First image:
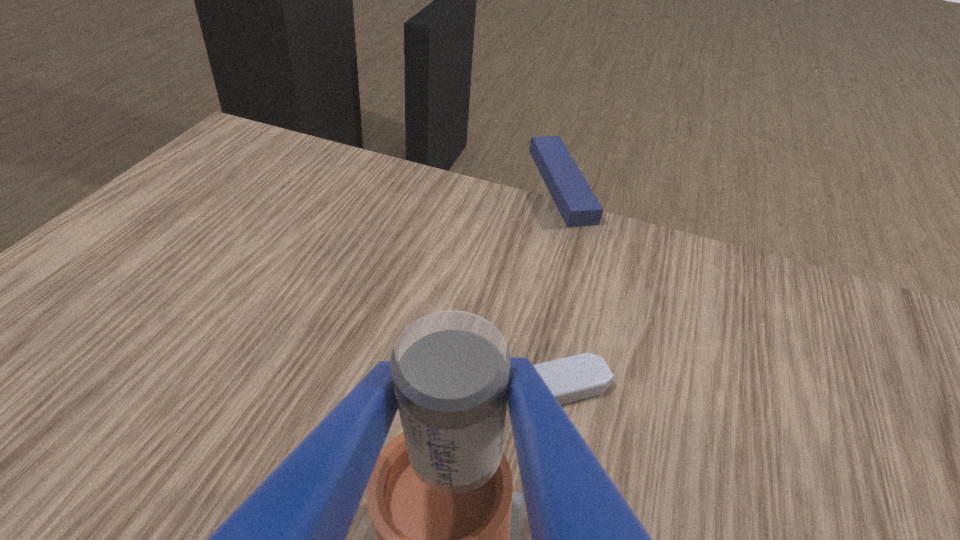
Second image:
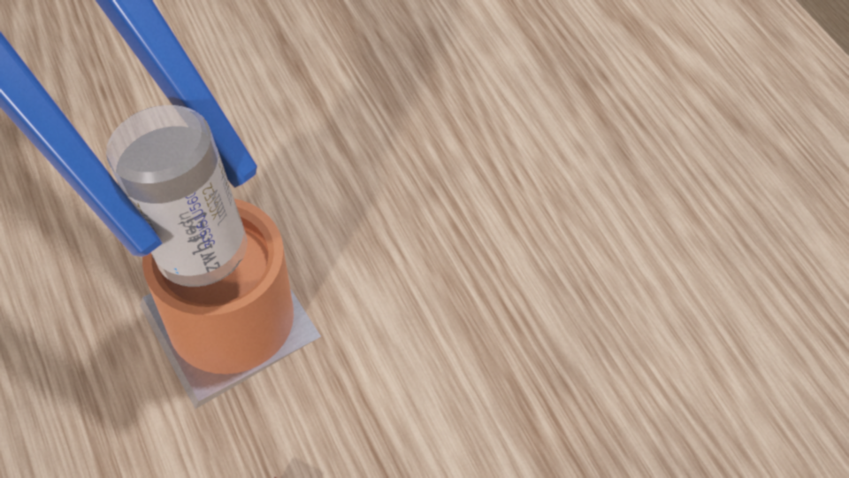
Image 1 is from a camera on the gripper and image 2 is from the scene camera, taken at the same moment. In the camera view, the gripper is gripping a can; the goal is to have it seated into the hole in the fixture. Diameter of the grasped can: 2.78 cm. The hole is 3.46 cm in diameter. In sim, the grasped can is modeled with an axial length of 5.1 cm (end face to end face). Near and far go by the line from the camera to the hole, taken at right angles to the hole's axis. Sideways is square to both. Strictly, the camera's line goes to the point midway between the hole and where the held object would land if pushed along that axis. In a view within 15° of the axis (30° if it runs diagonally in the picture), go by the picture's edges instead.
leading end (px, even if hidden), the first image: [455, 449]
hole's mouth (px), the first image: [439, 483]
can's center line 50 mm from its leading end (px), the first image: [450, 355]
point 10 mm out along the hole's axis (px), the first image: [437, 466]
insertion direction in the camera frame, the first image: [0.01, 0.75, 0.67]
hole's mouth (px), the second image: [213, 253]
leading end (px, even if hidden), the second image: [203, 252]
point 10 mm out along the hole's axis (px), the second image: [208, 236]
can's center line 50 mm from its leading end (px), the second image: [157, 141]
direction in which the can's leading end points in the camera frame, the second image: [0.06, 0.60, 0.80]
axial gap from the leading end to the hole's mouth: 11.7 mm
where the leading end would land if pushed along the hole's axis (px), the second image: [209, 272]
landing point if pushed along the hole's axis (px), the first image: [457, 469]
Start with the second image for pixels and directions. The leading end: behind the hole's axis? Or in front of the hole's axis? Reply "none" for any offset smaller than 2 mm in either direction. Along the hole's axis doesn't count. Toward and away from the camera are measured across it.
in front
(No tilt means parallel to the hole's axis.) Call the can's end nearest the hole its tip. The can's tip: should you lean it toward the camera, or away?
away
